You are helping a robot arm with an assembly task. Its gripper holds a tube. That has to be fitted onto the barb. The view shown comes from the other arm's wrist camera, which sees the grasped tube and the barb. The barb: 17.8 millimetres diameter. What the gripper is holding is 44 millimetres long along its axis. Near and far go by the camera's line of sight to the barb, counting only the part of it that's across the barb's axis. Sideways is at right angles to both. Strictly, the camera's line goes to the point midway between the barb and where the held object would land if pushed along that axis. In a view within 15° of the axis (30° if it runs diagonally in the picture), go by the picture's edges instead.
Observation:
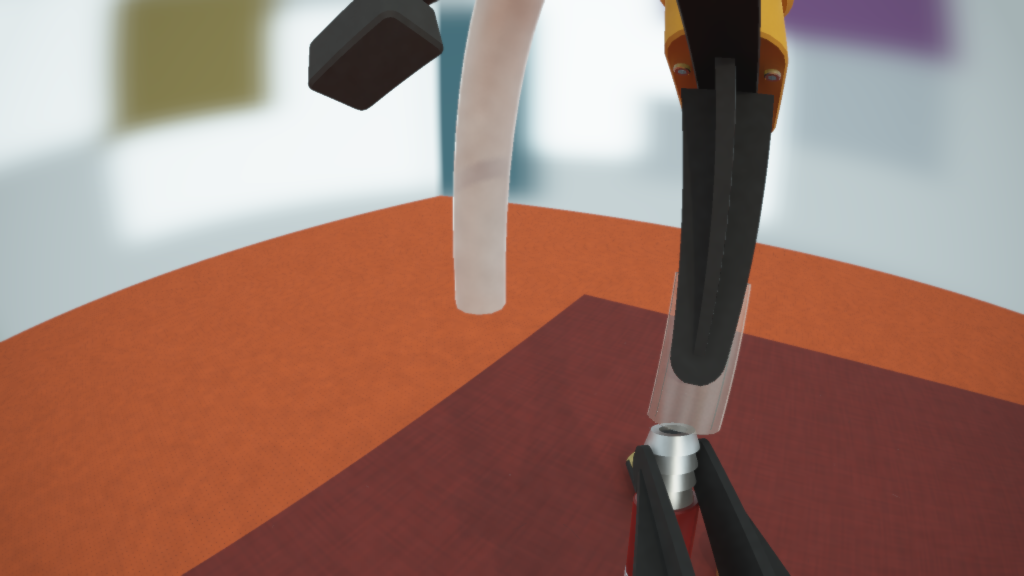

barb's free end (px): [673, 429]
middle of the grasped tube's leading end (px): [683, 421]
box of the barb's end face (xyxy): [650, 422, 695, 436]
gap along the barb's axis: 2.6 mm
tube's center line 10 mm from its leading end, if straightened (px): [685, 389]
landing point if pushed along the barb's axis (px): [683, 429]
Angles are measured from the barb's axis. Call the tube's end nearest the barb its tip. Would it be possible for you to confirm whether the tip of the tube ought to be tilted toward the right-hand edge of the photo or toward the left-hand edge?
It ought to be tilted toward the right-hand edge.
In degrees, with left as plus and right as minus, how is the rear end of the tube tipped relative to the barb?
-11°
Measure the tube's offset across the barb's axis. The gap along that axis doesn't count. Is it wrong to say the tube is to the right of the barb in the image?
No
